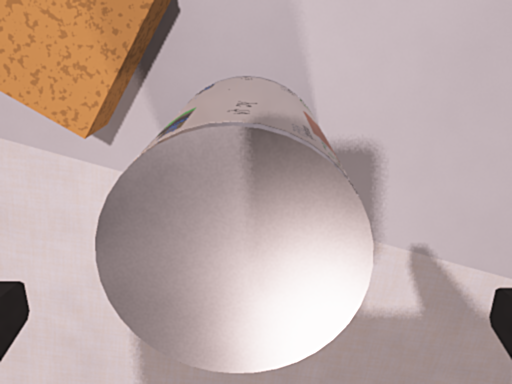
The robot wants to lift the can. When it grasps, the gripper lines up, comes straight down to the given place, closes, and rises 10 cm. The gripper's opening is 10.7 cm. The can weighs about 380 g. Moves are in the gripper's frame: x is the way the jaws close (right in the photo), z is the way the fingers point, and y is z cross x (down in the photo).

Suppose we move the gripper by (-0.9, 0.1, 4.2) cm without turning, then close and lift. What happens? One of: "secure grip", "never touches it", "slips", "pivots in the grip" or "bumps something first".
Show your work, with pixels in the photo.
Open fingertips: (65, 224) and (400, 228)
Their height above the table: 8.5 cm
Way in: clear.
The fingers overlap it by 2.5 cm from their tips.
Width at the pads: 7.3 cm
Once gripped, the pads press on it head-on.
Weight: about 380 g
Center of mass: (242, 191), 0.2 cm horizontally from the middle of where it's gripped
The pads can hold that.
Answer: secure grip
